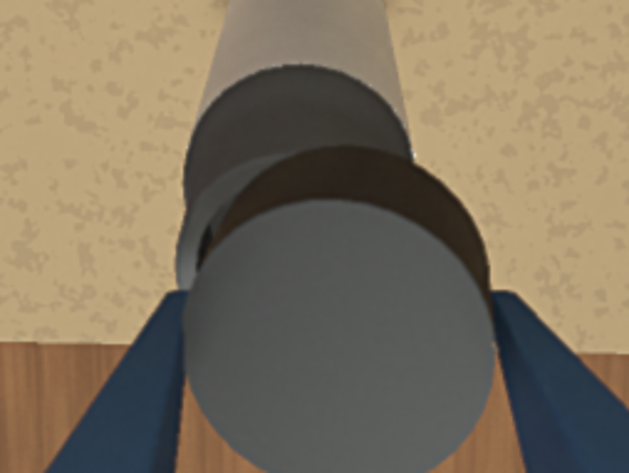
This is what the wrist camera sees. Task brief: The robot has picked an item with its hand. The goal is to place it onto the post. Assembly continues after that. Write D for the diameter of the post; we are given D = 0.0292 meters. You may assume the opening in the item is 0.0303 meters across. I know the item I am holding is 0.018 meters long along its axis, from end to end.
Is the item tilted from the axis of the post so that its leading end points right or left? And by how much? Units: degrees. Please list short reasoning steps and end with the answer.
Leading end at (349, 277)
10 mm back along its center line: (341, 316)
If it were straight, that would be at (351, 319)
The difference has a component of 9.6 px left
At about 9.09 px/mm, that's 9.6 / 9.09 = 1.1 mm
Its back end leans asin(1.1 / 10) = 6° that way, so its leading end points right
So: 6° right
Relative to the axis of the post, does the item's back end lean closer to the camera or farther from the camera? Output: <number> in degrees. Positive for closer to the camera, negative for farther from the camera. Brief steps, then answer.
Leading end at (349, 277)
10 mm back along its center line: (341, 316)
If it were straight, that would be at (351, 319)
The difference has a component of 2.5 px closer to the camera
At about 8.32 px/mm, that's 2.5 / 8.32 = 0.3 mm
Its back end leans asin(0.3 / 10) = 2° that way, so its leading end points farther from the camera
So: 2
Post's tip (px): (295, 269)
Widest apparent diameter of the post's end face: 234 px
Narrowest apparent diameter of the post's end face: 215 px
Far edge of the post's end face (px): (296, 375)
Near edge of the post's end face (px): (294, 159)
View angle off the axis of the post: 26°
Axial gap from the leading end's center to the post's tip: 1.9 mm
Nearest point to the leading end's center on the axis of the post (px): (295, 277)
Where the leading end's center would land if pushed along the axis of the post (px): (349, 270)
